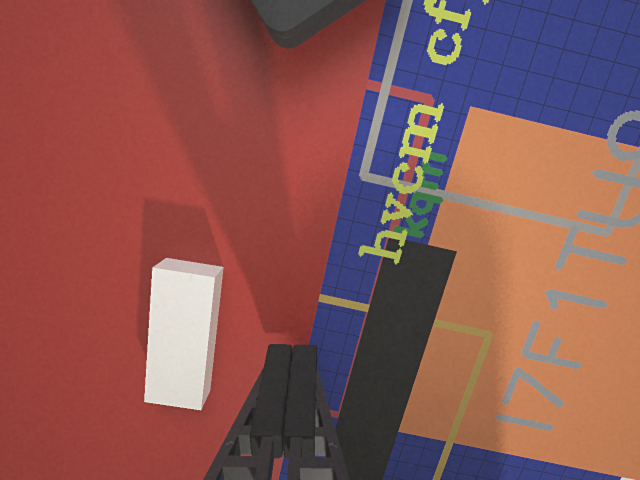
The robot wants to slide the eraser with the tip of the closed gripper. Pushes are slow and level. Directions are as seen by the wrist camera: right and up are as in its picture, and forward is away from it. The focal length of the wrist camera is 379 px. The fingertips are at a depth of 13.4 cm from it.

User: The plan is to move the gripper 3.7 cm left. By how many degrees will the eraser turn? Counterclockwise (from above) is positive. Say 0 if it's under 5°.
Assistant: -32
